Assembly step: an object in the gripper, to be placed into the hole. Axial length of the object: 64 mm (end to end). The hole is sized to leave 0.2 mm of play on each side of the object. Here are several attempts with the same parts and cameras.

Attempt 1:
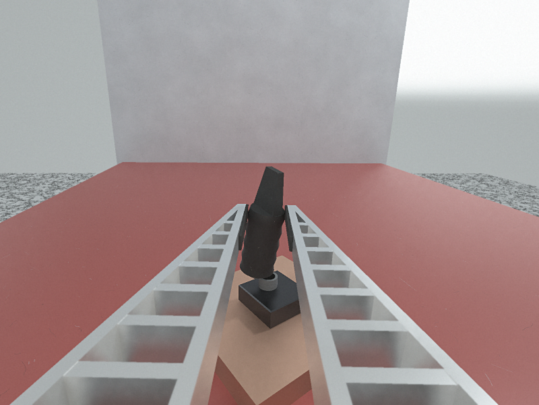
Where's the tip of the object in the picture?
(255, 274)

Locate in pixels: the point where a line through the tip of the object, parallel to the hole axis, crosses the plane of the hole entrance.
(255, 276)

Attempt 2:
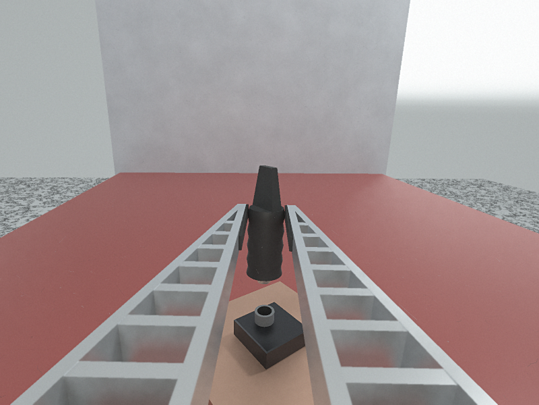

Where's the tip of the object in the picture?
(263, 280)

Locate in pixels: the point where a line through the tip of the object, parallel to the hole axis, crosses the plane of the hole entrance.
(263, 306)

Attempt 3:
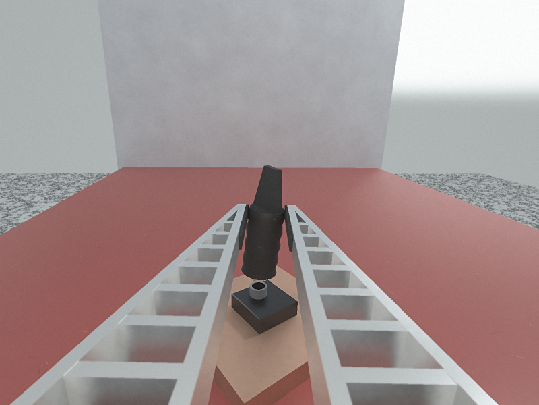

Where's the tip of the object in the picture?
(257, 278)

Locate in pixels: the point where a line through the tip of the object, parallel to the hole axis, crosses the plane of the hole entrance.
(257, 302)

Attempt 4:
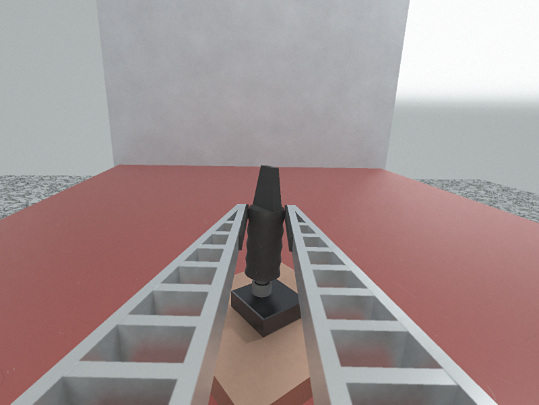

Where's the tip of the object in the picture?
(262, 281)

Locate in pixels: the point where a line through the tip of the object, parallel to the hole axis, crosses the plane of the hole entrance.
(261, 281)

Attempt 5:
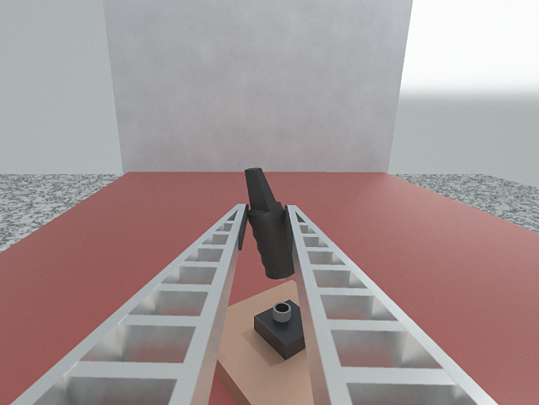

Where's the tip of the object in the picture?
(284, 276)

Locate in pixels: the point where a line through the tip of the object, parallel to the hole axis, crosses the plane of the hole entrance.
(282, 316)
